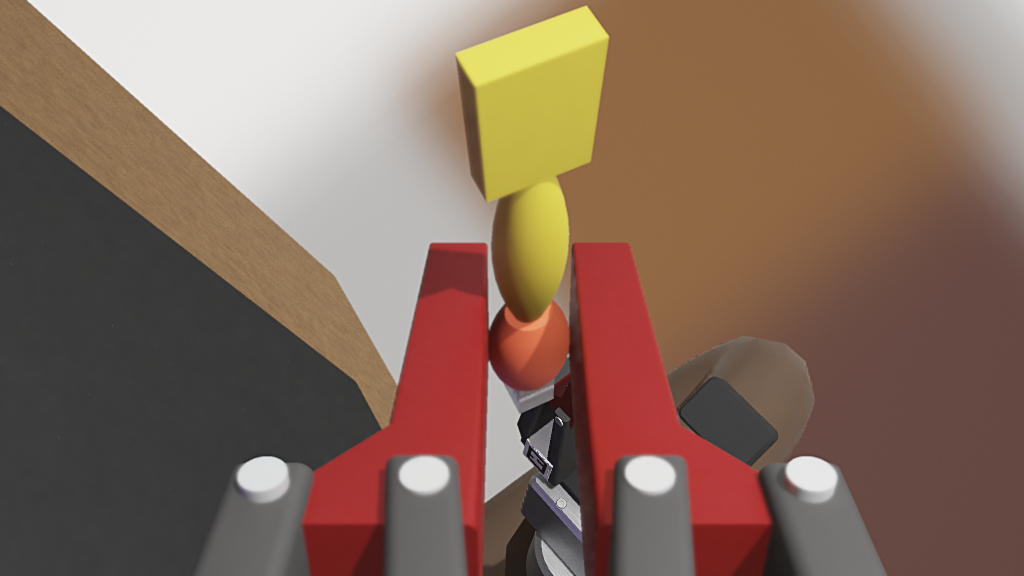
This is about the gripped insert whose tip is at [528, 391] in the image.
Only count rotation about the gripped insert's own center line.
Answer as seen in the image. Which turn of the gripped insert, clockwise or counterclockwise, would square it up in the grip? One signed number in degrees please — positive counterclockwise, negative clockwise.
-26
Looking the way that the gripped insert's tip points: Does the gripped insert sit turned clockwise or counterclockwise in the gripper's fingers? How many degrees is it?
Counterclockwise, 26°
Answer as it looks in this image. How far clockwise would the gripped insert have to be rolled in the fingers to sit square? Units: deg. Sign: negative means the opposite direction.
+26
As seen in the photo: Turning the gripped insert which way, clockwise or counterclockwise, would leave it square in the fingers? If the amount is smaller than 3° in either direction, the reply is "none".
Clockwise
